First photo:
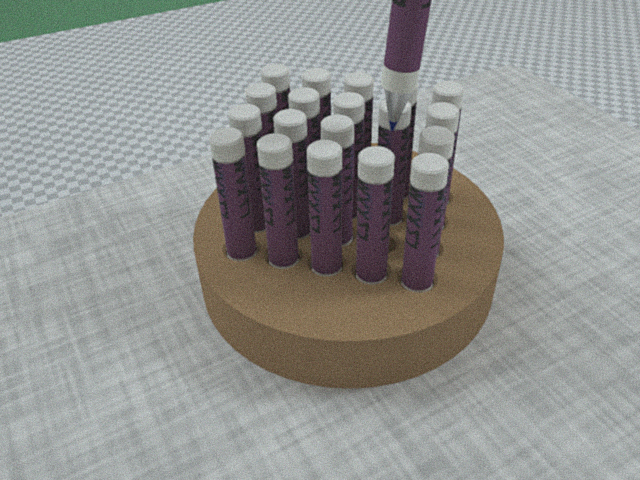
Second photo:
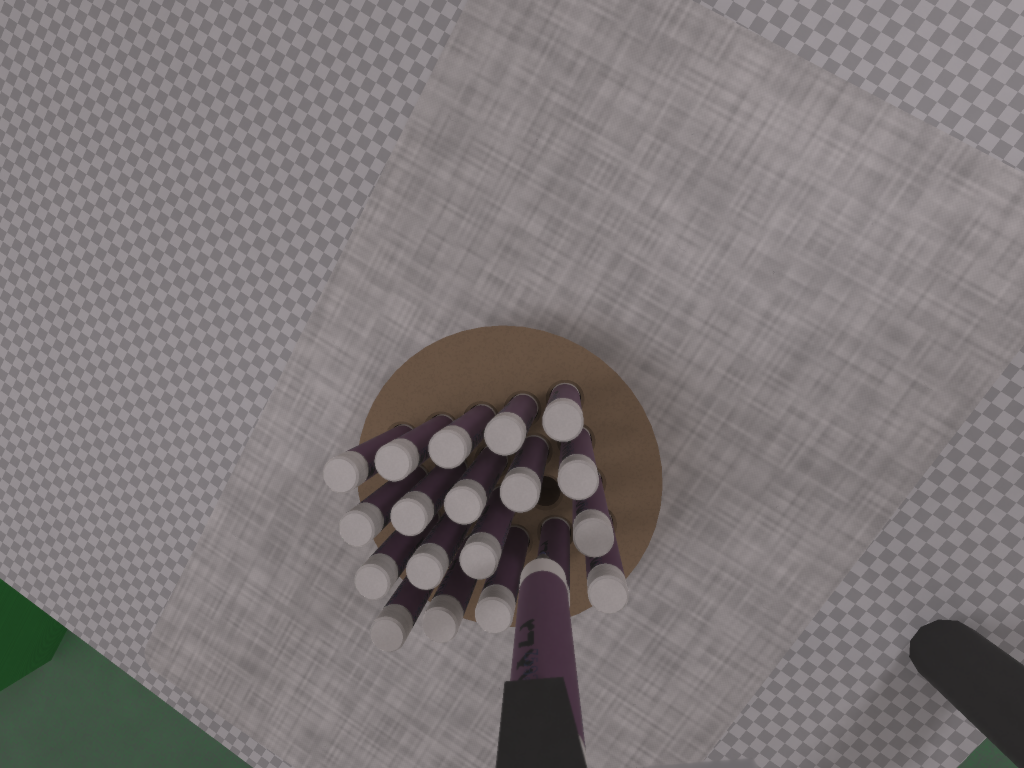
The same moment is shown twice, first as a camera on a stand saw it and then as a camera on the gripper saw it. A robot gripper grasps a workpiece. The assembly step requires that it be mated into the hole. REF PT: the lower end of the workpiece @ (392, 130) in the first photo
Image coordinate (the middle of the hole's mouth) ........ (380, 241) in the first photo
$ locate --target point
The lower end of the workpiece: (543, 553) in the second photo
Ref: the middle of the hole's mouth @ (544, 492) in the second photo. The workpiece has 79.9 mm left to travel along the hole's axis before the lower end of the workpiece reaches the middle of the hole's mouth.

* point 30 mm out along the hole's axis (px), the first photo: (382, 202)
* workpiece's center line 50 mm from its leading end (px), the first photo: (406, 38)
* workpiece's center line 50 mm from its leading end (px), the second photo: (543, 615)
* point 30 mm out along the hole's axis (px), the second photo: (541, 509)
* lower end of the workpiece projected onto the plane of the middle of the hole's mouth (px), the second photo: (550, 494)
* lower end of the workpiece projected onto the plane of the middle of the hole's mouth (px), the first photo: (385, 244)
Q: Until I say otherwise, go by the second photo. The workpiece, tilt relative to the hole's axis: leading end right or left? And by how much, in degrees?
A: left, 3°
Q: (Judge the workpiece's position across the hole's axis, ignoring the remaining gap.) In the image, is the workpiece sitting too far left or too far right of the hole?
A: Right
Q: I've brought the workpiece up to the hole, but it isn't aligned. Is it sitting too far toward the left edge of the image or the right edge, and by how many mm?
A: The right edge, 3.9 mm
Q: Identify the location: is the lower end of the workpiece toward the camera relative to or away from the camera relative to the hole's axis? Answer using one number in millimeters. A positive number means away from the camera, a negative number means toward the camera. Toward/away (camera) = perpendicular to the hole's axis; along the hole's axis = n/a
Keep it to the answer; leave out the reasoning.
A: 0.6
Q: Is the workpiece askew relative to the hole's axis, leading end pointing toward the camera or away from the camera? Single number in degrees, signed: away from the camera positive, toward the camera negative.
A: 4
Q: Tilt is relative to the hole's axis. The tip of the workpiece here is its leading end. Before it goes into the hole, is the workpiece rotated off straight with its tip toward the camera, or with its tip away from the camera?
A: It's rotated with its tip away from the camera.
